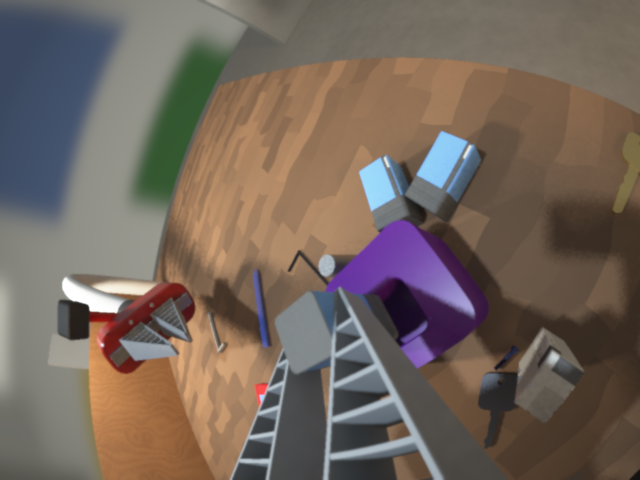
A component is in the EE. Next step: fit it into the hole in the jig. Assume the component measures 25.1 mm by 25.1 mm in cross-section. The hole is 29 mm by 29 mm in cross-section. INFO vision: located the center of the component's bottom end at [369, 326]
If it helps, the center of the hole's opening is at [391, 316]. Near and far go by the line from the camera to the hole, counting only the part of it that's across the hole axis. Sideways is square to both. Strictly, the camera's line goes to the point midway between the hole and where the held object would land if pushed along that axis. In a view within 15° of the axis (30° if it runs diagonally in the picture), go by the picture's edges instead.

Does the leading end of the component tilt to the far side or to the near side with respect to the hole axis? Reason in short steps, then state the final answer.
If it were straight, the component would be seen about 34° from end-on
It's seen about 31° from end-on
Its back end leans 34 - 31 = 3° to the near side, so its leading end points to the far side
Final answer: Far side

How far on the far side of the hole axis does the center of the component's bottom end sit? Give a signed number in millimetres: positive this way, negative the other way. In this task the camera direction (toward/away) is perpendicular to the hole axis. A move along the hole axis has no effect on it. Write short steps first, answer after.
Leading end at [369, 326], hole at [391, 316]
Gap along the axis ≈ 0.9 mm
Pushed straight in, it lands at [370, 326]
Its miss has a component of 21.9 px to the far side
Scale that way ≈ 1.73 px/mm
Offset = 21.9 / 1.73 = 12.7 mm
Final answer: +12.7

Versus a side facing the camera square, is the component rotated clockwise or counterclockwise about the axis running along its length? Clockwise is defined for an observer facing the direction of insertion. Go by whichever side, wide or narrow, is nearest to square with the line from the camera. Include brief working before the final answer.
Across its leading end, its midline runs from [359, 306] to [380, 347]
Square to the camera, that would run from [366, 303] to [372, 349]
So it's rolled about 21° counterclockwise
Final answer: Counterclockwise

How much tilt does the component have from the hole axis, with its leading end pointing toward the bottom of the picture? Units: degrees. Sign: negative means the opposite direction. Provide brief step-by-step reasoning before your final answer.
Leading end at [369, 326]
30 mm back along its center line: [331, 331]
If it were straight, that would be at [329, 333]
The difference has a component of 2.0 px toward the top of the picture
At about 2.38 px/mm, that's 2.0 / 2.38 = 0.8 mm
Its back end leans asin(0.8 / 30) = 2° that way, so its leading end points toward the bottom of the picture
Final answer: +2

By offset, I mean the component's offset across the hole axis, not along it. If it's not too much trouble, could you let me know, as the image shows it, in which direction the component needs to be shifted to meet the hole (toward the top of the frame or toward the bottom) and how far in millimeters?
Toward the top of the frame, 2.6 mm

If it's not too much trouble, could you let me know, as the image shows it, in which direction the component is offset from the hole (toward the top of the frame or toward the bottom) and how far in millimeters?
Toward the bottom of the frame, 2.6 mm

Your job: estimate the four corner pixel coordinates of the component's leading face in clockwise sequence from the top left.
[343, 317], [377, 293], [399, 336], [362, 357]

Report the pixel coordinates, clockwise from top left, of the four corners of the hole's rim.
[357, 308], [397, 274], [430, 326], [383, 356]

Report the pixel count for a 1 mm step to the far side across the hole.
1.8

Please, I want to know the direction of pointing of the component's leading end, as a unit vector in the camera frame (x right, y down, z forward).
[0.67, 0.20, 0.72]
